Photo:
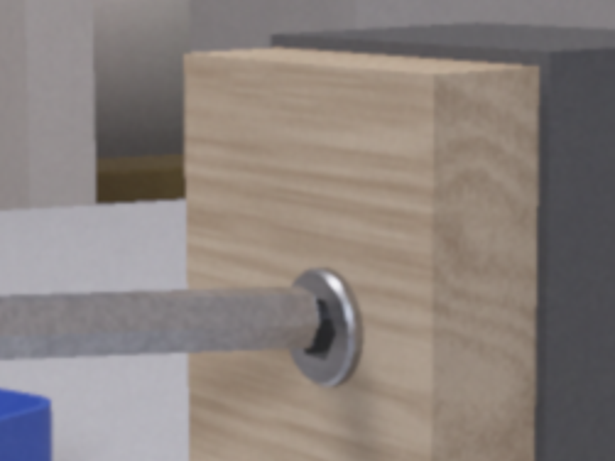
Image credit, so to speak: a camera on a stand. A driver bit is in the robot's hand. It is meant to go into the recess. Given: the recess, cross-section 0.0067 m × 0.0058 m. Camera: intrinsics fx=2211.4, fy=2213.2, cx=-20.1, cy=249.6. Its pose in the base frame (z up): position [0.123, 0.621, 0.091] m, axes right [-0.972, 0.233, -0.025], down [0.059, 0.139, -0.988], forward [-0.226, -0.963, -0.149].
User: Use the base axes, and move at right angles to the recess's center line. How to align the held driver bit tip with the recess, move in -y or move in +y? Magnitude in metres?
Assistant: 0.0021 m -y

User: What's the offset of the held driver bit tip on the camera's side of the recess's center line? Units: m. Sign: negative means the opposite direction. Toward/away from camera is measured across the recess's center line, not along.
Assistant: 0.0025

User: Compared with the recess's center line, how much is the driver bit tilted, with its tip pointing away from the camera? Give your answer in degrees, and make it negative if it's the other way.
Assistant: -9.2

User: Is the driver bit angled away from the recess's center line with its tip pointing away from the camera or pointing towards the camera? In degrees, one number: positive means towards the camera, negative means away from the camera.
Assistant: 9.2

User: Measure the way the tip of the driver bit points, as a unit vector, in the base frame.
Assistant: [-1.00, -0.06, -0.04]

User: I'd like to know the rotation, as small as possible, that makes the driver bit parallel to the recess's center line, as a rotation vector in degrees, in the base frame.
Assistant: [-1, 3, 10]

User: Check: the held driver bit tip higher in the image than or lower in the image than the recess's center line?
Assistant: Higher

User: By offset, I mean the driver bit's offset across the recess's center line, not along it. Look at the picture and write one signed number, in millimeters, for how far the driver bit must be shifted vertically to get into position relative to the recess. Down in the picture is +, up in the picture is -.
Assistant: +1.1 mm

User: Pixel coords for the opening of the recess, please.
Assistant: (315, 328)

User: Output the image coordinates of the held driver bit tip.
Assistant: (307, 316)

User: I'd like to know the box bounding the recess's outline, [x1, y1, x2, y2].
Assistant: [296, 296, 334, 360]

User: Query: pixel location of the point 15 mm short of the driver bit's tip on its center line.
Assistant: (159, 322)

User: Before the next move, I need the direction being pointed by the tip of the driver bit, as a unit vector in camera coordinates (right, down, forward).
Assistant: [0.96, -0.02, 0.29]

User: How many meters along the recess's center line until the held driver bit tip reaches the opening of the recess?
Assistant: 0.0024 m

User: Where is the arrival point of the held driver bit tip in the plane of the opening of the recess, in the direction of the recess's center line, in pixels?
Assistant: (328, 314)
